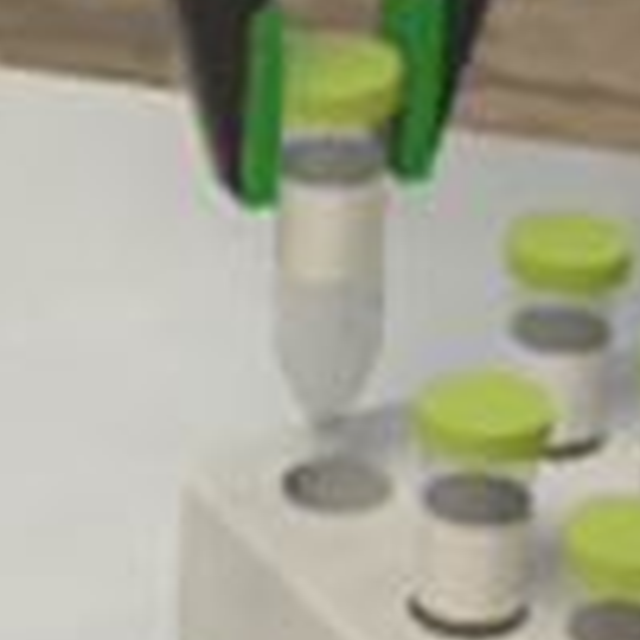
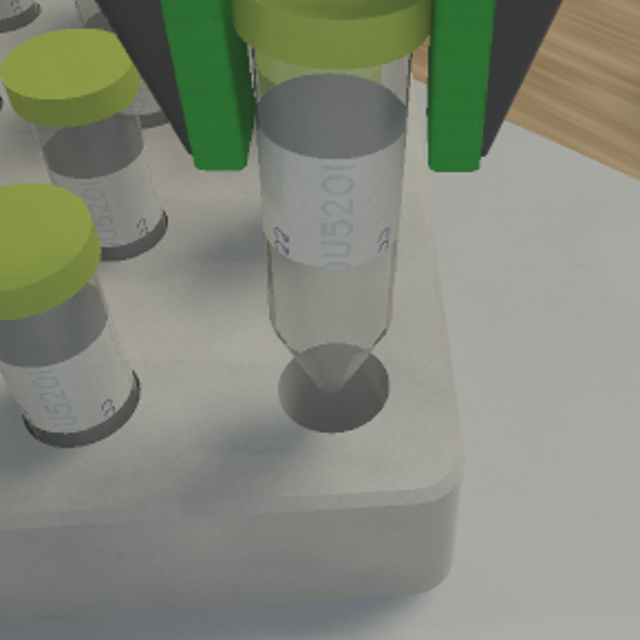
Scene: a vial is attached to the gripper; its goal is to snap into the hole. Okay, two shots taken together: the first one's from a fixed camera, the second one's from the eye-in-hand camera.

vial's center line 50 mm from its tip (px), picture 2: [332, 115]
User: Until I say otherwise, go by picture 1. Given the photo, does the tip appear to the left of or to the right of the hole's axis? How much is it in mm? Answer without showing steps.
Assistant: left, 2.6 mm
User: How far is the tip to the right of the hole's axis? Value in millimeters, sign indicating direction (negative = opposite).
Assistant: -2.6
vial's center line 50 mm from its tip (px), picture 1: [330, 164]
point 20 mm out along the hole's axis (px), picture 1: [343, 381]
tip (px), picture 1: [324, 427]
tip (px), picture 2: [330, 381]
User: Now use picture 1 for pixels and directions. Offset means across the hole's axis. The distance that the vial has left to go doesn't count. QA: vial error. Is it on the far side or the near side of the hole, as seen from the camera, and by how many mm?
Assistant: Far side, 4.7 mm
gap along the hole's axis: 8.5 mm
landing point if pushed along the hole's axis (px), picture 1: [322, 471]
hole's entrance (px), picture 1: [337, 486]
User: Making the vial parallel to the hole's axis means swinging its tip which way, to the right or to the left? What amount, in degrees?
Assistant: left, 2 deg
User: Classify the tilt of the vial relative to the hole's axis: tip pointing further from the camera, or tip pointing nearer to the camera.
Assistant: further
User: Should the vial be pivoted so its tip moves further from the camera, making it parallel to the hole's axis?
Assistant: no
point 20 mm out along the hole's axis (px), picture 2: [327, 308]
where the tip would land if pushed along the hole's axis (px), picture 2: [333, 412]
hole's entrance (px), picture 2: [334, 386]
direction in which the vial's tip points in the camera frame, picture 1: [-0.02, 0.85, 0.52]
